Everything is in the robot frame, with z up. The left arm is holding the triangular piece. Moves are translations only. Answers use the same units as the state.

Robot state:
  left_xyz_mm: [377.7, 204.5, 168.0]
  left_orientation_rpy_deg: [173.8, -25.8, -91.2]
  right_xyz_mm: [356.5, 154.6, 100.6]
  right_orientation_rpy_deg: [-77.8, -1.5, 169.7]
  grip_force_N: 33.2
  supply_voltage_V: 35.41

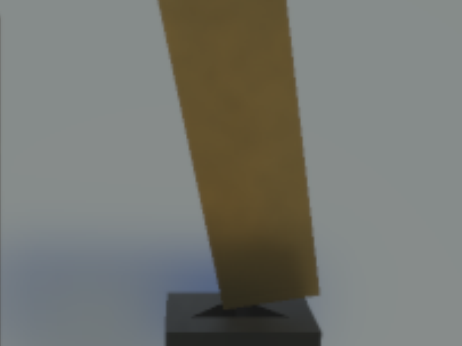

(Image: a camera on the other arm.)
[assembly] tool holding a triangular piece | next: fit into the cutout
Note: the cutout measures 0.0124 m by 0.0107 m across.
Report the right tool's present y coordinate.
154.6 mm
